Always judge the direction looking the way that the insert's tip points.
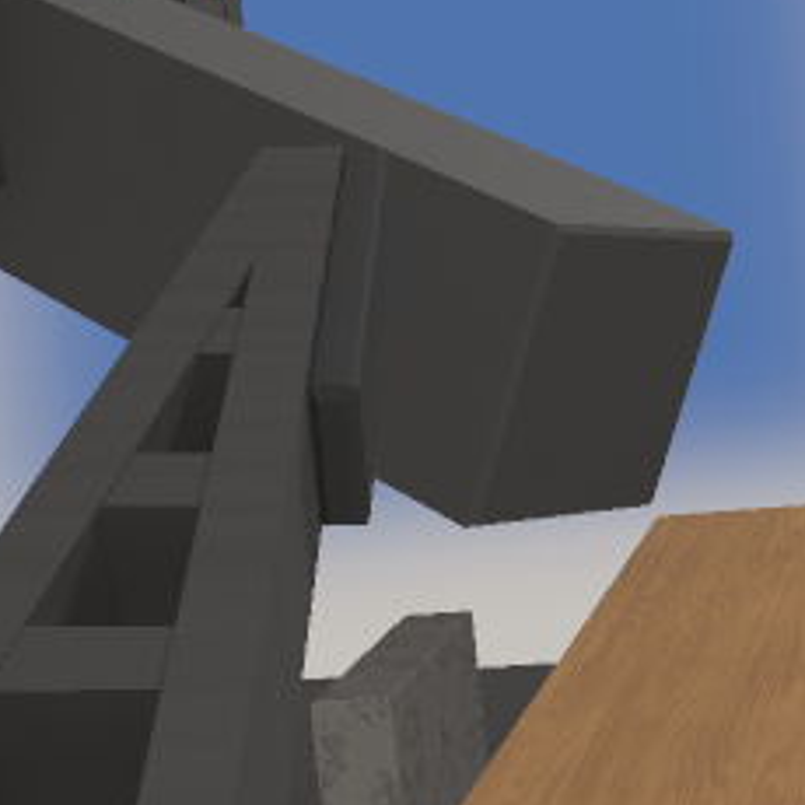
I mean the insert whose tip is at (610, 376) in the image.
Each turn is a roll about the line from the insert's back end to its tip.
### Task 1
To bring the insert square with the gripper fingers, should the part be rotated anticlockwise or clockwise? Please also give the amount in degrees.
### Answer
2 deg clockwise

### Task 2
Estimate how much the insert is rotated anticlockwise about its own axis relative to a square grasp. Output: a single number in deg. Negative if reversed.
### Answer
+2
